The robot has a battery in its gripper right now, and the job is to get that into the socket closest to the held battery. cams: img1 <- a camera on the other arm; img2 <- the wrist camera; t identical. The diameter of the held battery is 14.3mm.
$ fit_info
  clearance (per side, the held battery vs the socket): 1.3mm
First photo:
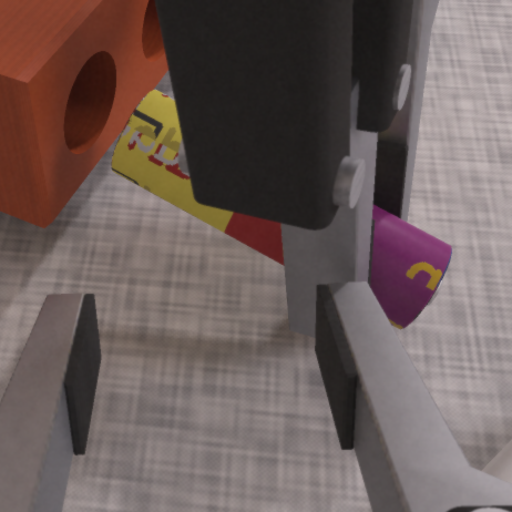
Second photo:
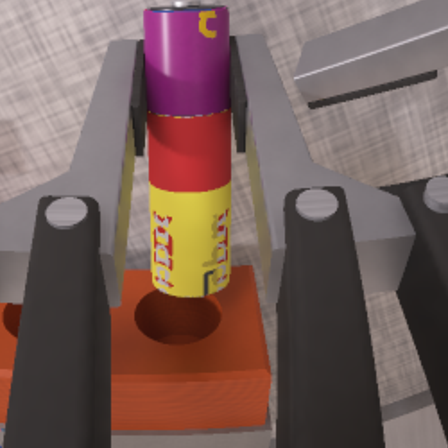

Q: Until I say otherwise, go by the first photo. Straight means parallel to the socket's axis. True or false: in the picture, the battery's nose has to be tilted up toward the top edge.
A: False
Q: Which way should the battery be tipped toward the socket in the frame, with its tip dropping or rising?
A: dropping
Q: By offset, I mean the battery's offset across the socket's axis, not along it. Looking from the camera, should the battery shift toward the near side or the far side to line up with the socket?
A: Far side
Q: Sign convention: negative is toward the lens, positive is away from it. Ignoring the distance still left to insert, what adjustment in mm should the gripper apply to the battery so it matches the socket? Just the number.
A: 1.6
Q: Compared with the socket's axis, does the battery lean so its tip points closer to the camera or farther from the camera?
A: Closer
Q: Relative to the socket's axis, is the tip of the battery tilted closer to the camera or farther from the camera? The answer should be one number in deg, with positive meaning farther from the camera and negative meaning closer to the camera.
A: -9
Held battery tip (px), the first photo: (132, 130)
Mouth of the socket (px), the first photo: (91, 103)
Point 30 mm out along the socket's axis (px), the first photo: (266, 160)
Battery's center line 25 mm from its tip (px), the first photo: (275, 207)
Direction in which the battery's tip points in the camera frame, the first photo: [-0.86, -0.49, 0.14]
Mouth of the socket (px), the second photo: (178, 313)
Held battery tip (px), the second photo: (190, 279)
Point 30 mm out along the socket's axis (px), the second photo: (174, 187)
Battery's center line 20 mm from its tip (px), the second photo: (190, 179)
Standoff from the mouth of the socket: 8.9 mm
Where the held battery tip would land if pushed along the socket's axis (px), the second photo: (191, 312)
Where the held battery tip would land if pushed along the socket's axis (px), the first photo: (83, 113)
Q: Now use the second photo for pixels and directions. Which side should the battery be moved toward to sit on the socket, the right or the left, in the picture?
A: left
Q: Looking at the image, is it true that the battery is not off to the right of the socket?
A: No
